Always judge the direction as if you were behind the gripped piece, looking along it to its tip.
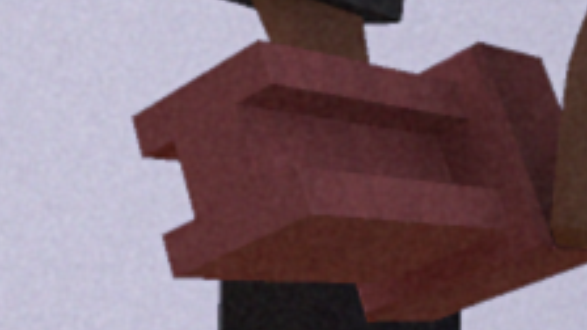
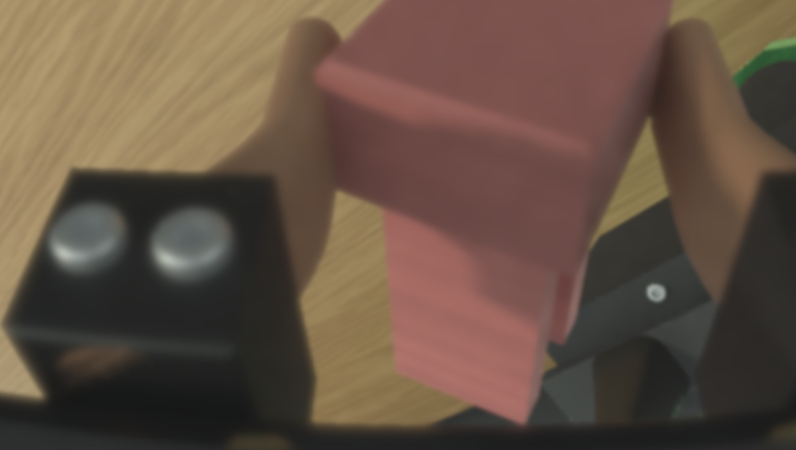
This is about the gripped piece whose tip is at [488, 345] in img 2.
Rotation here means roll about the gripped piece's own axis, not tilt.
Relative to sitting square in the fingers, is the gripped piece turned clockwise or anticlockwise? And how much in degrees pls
Clockwise, 26 degrees
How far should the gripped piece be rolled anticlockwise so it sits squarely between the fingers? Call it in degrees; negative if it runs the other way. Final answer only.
26
